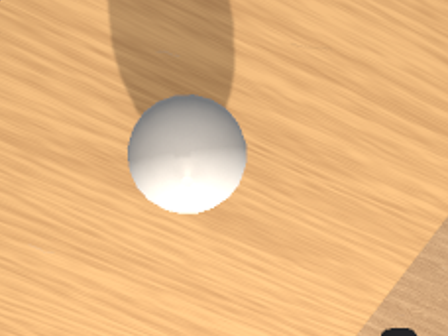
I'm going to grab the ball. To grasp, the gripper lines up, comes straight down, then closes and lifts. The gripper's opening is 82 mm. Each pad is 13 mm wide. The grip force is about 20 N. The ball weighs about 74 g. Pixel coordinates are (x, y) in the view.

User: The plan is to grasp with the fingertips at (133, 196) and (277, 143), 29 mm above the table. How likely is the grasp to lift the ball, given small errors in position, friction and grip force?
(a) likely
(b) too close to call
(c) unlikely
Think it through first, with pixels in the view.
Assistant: Way in: clear.
The fingers overlap it by 32 mm from their tips.
Width at the pads: 58 mm
Once gripped, the pads press on it about 20° from head-on.
Weight: about 74 g
Center of mass: (187, 153), 13 mm horizontally from the middle of where it's gripped
The pads can hold that.
Answer: a
